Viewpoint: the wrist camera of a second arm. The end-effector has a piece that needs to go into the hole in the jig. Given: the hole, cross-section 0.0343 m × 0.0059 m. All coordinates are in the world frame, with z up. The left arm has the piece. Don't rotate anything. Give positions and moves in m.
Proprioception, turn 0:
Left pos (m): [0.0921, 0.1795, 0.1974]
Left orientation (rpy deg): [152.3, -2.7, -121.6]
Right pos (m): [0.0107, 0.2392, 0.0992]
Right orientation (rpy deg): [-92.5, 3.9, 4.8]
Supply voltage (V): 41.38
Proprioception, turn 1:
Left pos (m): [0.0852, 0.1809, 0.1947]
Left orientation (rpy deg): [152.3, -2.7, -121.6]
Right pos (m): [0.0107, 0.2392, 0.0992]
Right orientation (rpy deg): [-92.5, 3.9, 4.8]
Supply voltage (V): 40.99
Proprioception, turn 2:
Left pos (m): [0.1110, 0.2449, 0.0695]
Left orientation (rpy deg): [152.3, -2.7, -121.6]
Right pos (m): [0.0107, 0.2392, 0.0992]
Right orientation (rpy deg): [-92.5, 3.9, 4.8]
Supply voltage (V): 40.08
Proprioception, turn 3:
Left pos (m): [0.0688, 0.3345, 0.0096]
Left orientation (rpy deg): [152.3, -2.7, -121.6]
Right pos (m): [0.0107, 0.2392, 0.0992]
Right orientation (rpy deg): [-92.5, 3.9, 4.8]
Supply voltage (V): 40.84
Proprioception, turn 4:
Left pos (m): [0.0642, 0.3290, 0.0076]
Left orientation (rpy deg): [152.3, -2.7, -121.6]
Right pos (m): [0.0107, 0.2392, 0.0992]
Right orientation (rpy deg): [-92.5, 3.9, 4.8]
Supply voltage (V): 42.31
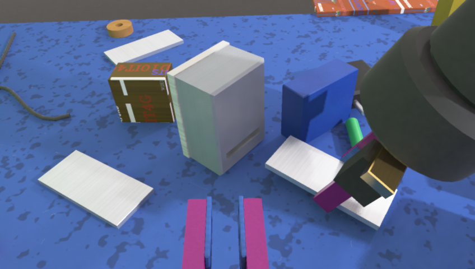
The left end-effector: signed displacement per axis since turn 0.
[-0.0279, 0.1495, -0.1898]
